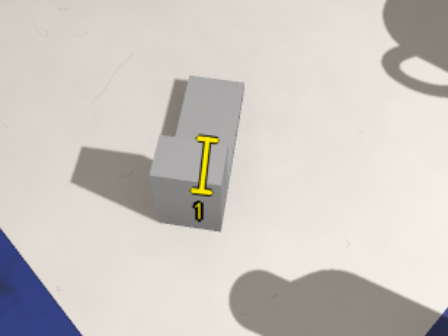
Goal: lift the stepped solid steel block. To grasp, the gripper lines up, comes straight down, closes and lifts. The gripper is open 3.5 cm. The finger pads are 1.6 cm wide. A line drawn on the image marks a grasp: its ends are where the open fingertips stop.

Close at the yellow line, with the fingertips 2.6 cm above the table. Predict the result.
A finger hits the stepped solid steel block on the way in.
